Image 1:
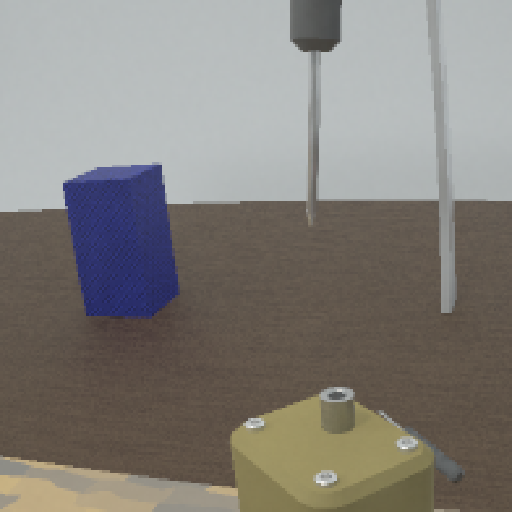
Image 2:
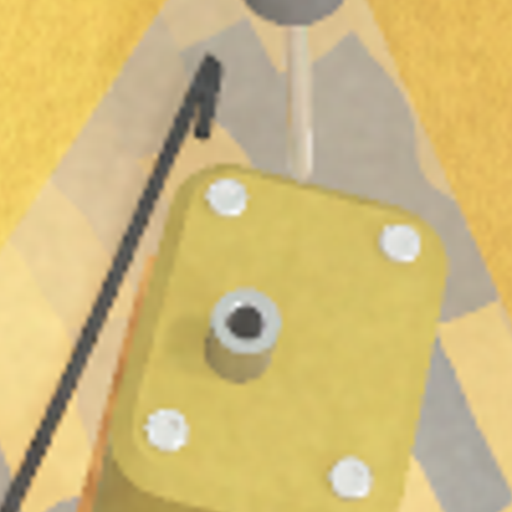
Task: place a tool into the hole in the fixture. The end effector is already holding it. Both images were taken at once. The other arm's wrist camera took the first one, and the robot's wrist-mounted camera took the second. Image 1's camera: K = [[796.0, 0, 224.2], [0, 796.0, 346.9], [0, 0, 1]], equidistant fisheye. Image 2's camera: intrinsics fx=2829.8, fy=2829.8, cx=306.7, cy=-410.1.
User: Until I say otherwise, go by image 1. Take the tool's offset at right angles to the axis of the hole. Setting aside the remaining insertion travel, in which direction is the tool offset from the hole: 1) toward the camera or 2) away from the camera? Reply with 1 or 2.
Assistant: 2
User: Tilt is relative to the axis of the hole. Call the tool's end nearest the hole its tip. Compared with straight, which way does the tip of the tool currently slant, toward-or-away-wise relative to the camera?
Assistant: Toward the camera
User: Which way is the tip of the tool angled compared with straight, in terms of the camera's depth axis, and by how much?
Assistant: Toward the camera, 6°
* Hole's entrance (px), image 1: (336, 394)
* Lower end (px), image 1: (311, 226)
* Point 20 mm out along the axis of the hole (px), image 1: (330, 297)
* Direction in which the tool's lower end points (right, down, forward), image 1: [-0.01, 0.95, 0.31]
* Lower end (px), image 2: (301, 184)
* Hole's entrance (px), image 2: (246, 321)
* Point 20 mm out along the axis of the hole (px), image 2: (273, 225)
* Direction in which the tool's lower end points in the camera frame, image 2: [0.02, 0.64, 0.76]
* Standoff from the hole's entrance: 3.33 cm
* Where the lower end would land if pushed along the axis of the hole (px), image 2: (254, 347)
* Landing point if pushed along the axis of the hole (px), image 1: (324, 392)
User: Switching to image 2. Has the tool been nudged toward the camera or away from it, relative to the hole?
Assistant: Toward it
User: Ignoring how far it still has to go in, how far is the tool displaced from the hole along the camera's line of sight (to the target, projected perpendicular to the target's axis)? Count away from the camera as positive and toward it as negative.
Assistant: -2.4 mm
